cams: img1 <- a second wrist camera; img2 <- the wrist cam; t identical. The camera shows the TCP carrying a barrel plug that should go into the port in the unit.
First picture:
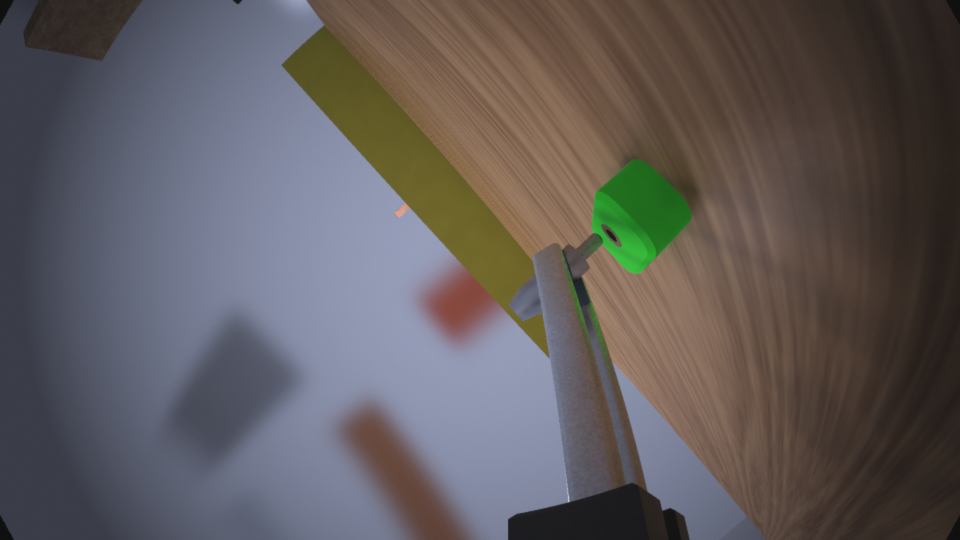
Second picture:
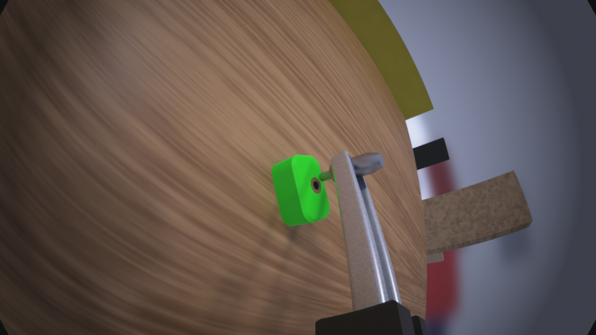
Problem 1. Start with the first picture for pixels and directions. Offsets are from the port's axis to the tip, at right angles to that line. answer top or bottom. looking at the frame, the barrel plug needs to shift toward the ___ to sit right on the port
bottom
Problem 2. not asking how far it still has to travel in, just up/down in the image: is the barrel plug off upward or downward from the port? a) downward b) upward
b
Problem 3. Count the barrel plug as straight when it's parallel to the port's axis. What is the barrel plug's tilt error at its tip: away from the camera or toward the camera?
The tip is off by 2° away from the camera.
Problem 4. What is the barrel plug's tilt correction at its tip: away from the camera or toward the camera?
The tip needs 2° toward the camera.
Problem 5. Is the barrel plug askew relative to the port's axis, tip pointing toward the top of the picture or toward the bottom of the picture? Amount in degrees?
1 degree up
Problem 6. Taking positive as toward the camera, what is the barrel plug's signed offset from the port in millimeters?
-4.8 mm
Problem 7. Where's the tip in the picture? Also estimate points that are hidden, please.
(599, 237)
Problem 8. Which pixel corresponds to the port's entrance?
(611, 235)
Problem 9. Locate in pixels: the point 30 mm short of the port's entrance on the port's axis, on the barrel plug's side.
(549, 290)
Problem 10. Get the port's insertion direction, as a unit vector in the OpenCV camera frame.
[0.76, -0.65, -0.08]
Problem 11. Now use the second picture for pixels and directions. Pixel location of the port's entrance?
(316, 185)
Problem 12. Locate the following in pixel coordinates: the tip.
(320, 177)
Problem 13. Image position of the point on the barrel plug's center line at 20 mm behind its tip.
(347, 169)
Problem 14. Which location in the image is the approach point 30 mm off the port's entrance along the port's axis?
(358, 172)
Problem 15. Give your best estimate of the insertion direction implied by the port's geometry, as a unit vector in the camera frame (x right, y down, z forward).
[-0.74, 0.29, 0.61]
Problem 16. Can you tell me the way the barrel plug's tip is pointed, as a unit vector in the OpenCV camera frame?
[-0.72, 0.26, 0.64]
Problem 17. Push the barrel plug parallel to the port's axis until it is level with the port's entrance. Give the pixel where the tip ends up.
(317, 178)
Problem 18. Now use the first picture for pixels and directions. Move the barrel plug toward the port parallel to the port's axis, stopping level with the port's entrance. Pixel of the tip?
(604, 232)
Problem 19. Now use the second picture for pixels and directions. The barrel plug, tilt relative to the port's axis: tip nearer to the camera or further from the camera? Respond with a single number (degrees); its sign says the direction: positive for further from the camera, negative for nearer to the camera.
+2
